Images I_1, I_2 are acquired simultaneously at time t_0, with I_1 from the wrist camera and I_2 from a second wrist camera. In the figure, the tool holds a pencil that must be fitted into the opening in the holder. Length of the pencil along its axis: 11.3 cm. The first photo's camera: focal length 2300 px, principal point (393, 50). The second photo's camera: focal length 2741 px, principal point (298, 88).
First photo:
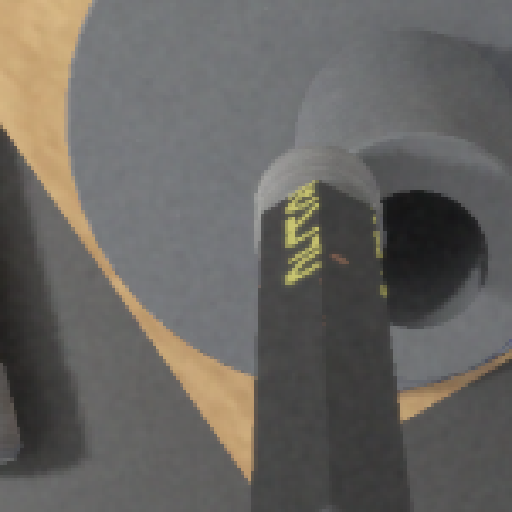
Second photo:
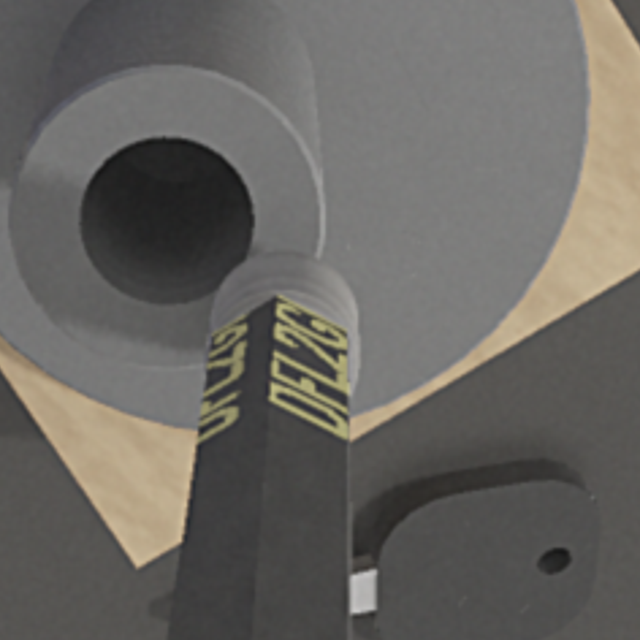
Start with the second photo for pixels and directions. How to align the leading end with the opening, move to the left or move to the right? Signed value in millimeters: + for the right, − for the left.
-8.7
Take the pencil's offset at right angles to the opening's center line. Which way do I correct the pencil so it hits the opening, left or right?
left
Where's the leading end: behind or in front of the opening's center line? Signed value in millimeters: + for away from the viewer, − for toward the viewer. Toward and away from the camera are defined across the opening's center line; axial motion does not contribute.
+6.0
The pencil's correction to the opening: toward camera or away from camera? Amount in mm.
Toward camera, 6.0 mm.
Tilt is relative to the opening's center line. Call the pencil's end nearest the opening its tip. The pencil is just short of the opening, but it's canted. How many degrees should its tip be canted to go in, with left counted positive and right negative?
+1.7°
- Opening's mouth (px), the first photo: (416, 259)
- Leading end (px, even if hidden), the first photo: (317, 199)
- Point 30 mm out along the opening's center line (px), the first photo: (426, 390)
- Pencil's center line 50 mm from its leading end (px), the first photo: (327, 433)
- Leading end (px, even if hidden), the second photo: (284, 317)
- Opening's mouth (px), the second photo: (167, 221)
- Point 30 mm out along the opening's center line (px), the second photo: (151, 355)
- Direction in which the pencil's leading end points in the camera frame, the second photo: [0.02, -0.23, 0.97]
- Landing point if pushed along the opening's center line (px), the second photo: (284, 305)
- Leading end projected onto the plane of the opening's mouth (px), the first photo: (318, 190)
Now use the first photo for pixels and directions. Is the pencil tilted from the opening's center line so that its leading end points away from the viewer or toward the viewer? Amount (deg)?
0.0°
